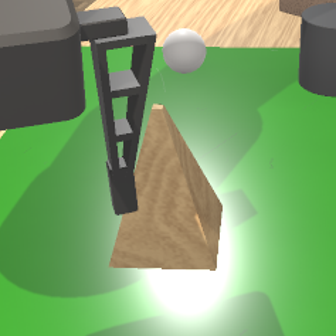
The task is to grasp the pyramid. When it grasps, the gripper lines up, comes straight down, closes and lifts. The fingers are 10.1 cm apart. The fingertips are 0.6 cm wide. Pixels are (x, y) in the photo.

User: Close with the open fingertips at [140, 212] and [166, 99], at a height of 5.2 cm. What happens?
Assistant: It's held firmly, and lifts cleanly.
